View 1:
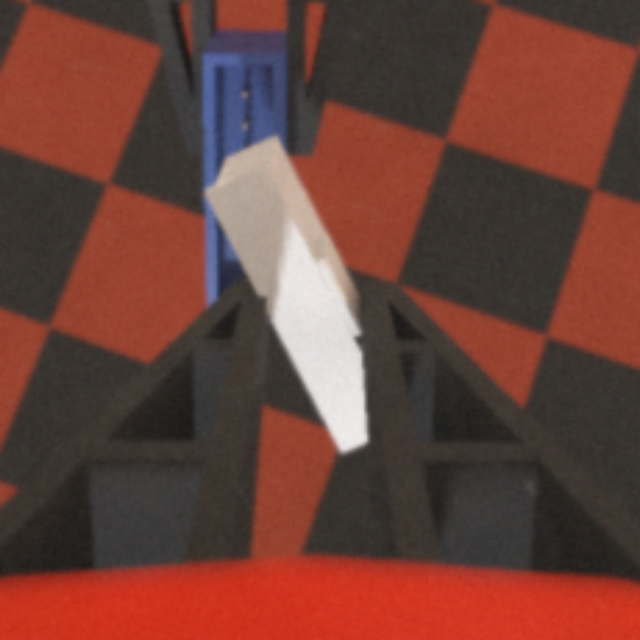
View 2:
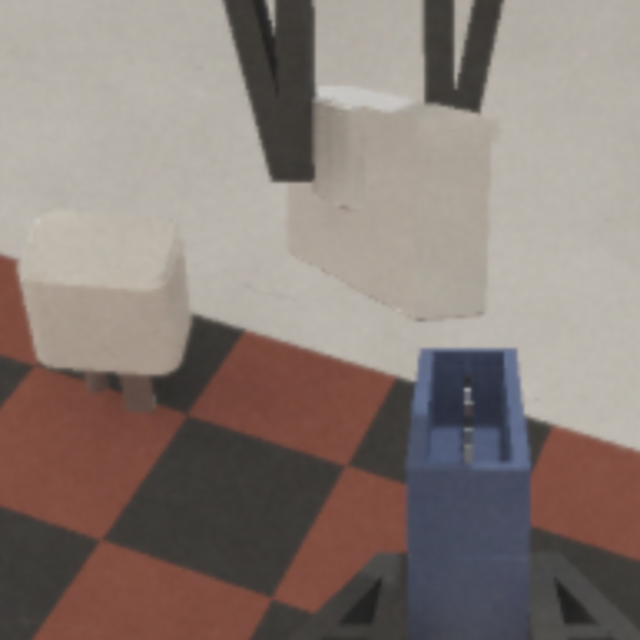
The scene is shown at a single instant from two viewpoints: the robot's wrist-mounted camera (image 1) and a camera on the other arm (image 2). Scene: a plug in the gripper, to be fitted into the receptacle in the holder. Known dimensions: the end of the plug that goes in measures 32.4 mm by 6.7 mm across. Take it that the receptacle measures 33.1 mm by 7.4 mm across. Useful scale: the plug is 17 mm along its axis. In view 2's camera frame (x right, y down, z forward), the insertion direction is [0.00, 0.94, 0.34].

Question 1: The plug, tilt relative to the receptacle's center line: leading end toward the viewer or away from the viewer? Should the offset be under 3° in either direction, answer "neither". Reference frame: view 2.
neither
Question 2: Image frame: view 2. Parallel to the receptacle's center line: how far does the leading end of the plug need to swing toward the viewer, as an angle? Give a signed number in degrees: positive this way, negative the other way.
-2
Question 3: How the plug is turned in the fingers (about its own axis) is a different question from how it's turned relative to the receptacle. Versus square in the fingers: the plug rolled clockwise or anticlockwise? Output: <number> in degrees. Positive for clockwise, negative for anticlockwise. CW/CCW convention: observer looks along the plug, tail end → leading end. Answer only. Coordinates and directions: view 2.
-26
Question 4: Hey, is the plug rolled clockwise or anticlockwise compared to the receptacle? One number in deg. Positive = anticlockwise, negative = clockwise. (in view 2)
26
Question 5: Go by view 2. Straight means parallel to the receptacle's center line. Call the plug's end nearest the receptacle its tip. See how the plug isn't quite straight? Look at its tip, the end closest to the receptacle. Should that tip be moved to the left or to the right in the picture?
Right
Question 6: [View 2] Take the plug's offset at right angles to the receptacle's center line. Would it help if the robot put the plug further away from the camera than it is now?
No
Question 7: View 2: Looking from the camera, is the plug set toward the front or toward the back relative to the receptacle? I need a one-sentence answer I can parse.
It is set toward the back.
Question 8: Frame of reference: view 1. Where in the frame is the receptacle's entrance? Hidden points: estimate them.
(244, 192)
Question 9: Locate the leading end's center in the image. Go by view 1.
(310, 261)
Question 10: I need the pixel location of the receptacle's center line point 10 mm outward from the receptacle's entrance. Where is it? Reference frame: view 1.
(239, 213)
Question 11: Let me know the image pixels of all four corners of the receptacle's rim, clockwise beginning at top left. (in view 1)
(213, 64), (272, 65), (273, 312), (217, 312)
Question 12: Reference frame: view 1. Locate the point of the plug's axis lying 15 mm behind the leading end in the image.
(305, 307)
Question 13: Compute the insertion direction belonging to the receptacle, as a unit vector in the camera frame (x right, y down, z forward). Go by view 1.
[-0.01, -0.26, 0.96]
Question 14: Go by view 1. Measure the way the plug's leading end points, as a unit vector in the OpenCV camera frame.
[0.02, -0.29, 0.96]
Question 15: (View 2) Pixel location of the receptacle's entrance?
(468, 400)
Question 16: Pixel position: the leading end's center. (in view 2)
(377, 282)
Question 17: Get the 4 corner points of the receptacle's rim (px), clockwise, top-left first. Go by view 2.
(432, 351), (503, 351), (513, 462), (423, 462)
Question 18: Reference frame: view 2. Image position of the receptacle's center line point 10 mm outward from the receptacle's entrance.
(468, 296)
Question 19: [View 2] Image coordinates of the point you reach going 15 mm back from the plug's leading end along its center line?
(378, 122)
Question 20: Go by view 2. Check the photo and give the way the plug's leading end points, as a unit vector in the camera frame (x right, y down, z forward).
[-0.03, 0.95, 0.31]
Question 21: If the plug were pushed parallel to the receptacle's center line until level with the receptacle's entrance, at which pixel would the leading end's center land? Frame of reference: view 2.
(379, 381)
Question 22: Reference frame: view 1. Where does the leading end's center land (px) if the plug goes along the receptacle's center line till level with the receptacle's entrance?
(310, 237)
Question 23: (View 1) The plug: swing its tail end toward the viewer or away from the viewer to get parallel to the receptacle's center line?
Toward
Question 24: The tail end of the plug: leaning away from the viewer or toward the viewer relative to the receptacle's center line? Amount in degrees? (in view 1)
Away, 2°
